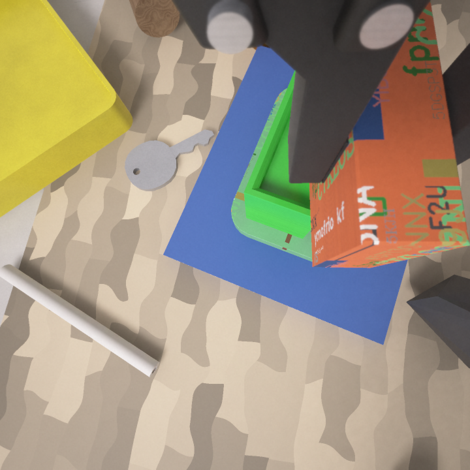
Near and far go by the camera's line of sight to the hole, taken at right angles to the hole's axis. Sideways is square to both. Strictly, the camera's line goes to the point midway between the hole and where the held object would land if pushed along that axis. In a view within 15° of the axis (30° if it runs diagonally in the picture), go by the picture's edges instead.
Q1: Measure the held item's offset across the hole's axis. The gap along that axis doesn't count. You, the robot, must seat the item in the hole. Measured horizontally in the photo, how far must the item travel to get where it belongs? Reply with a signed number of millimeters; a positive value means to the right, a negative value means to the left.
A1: -16 mm

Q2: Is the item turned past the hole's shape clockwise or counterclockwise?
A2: counterclockwise

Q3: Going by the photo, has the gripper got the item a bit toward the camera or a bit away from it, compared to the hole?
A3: A bit toward the camera, 19 mm.
